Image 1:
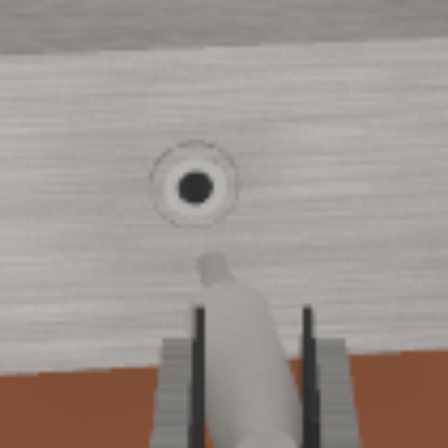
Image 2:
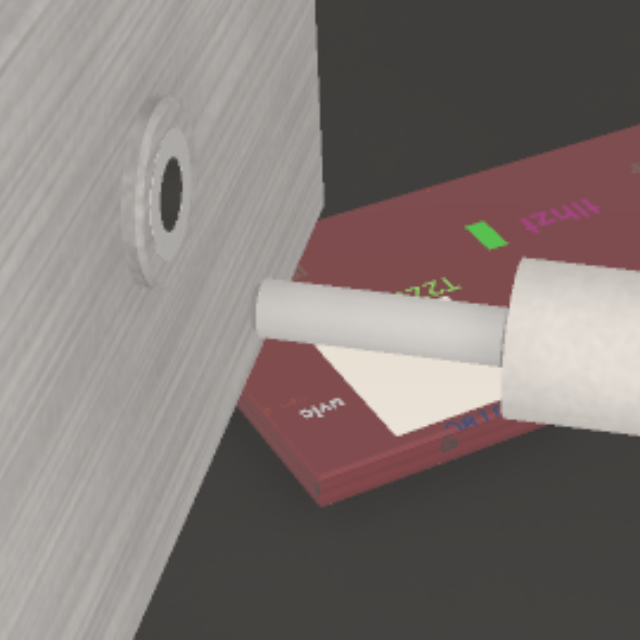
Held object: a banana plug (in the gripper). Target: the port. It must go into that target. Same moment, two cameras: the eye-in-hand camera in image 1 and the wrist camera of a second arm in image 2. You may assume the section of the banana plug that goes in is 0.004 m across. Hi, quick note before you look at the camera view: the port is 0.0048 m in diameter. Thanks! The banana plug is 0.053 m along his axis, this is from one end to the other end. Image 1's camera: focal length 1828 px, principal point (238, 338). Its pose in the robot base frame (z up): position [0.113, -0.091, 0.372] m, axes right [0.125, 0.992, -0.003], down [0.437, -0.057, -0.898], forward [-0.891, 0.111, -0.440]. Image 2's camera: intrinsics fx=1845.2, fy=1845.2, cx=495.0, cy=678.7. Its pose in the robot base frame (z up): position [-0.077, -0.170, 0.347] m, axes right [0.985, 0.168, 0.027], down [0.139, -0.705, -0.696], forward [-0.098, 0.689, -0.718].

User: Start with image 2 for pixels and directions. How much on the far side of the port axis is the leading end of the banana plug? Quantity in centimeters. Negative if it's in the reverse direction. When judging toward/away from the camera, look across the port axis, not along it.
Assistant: 0.64
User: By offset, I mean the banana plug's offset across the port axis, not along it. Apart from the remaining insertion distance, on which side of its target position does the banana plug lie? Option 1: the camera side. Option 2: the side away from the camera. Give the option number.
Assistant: 2
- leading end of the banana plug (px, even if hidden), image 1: (211, 262)
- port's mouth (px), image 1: (195, 187)
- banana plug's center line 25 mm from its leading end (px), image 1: (234, 344)
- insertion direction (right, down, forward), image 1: [-0.12, -0.44, 0.89]
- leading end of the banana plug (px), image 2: (254, 306)
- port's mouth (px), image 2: (170, 194)
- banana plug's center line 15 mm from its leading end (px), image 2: (470, 333)
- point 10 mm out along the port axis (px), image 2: (322, 212)
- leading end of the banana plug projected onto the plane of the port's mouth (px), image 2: (190, 298)
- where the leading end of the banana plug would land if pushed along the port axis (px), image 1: (208, 249)
